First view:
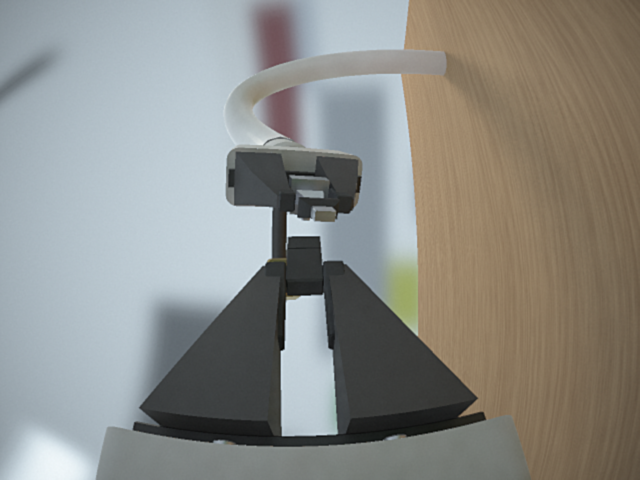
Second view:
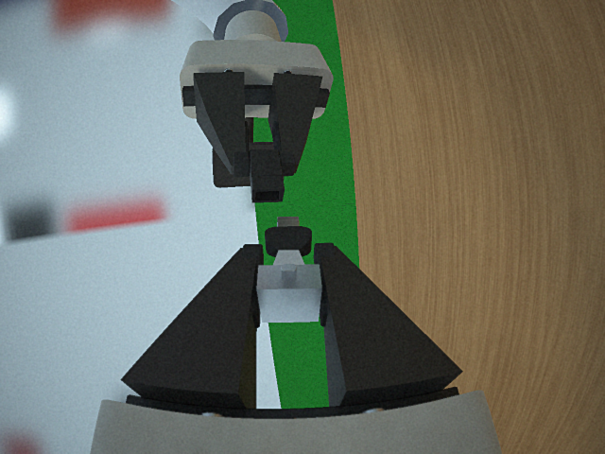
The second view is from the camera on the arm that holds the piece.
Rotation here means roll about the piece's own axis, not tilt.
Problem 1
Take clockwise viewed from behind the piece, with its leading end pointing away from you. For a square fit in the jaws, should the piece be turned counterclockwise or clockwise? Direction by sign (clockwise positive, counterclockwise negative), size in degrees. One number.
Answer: 0

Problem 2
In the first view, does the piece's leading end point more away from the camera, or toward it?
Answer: Toward
